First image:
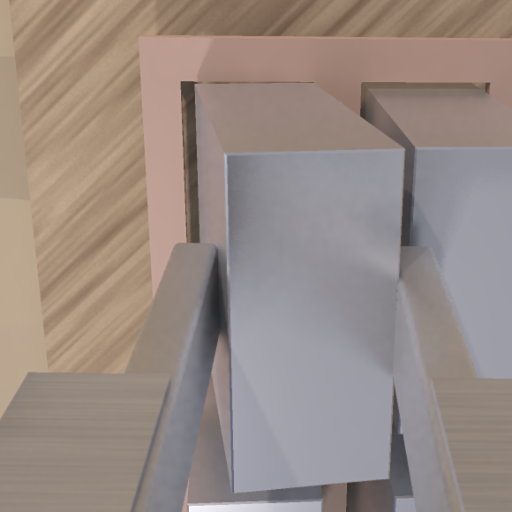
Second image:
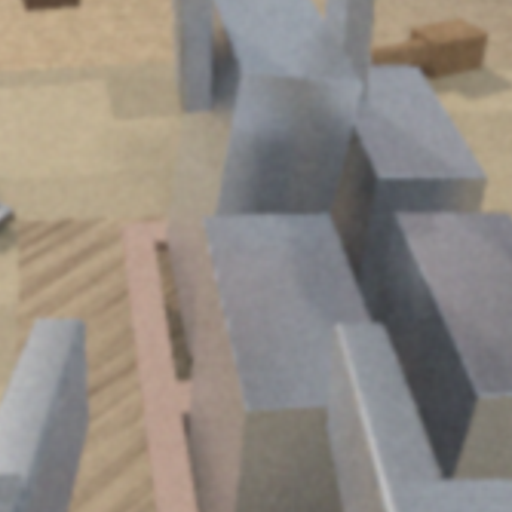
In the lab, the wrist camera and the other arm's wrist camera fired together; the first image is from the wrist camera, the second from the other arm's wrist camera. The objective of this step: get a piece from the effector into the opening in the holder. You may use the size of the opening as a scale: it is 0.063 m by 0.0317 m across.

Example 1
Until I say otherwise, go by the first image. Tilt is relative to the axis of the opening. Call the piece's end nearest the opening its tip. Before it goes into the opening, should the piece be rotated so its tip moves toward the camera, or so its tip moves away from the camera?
It should be rotated so its tip moves toward the camera.
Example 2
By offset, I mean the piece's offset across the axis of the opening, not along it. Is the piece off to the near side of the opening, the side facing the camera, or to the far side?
near
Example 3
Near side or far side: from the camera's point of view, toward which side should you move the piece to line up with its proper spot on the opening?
Far side
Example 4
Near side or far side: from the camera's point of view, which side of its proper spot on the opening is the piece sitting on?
Near side
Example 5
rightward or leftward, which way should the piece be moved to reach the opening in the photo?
leftward
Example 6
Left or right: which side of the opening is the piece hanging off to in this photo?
right
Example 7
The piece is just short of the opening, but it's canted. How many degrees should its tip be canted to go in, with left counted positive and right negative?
-6°
